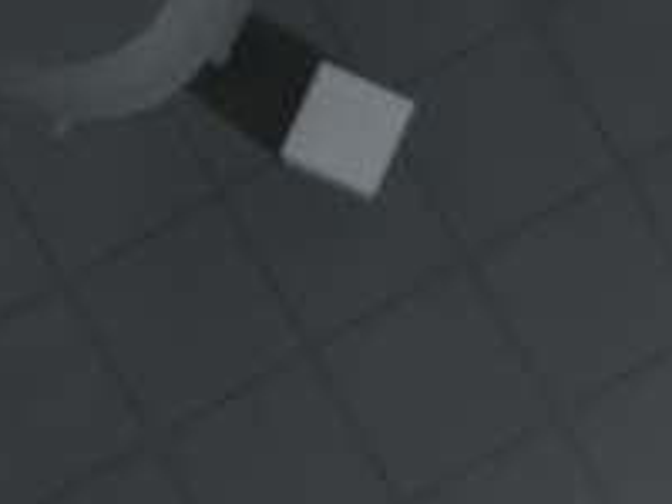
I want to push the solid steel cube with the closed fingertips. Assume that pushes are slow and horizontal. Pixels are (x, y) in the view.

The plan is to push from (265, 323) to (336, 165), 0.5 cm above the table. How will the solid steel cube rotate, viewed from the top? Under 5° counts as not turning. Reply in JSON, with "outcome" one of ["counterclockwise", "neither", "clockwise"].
{"outcome": "neither"}
